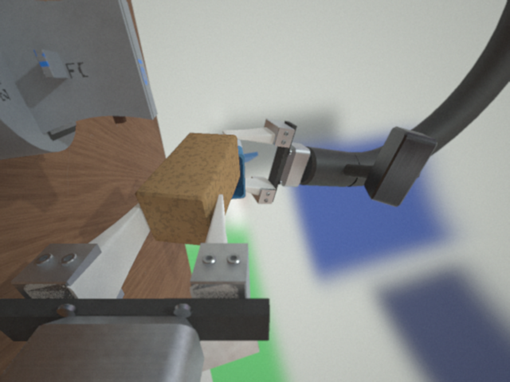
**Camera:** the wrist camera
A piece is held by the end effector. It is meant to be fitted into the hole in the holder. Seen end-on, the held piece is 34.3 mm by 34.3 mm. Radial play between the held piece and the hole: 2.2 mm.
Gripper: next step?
Swing the piece's back end 17° right and 6° to the near side, pivoting on its leading end. Move the piece 2.3 mm right and 24.6 mm to the far side. Then slide it straight in.
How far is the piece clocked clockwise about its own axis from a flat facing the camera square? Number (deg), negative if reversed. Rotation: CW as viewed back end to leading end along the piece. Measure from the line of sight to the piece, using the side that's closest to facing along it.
-33
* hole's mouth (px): [219, 179]
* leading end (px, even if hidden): [215, 155]
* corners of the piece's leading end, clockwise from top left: [190, 133], [235, 135], [238, 175], [198, 172]
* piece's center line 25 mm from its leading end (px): [204, 174]
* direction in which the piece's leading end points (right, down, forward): [0.14, -0.62, 0.77]
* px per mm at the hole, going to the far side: 1.1
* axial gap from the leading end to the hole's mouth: 8.6 mm
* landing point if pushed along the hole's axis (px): [215, 150]
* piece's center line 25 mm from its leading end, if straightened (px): [215, 171]
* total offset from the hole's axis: 24.7 mm
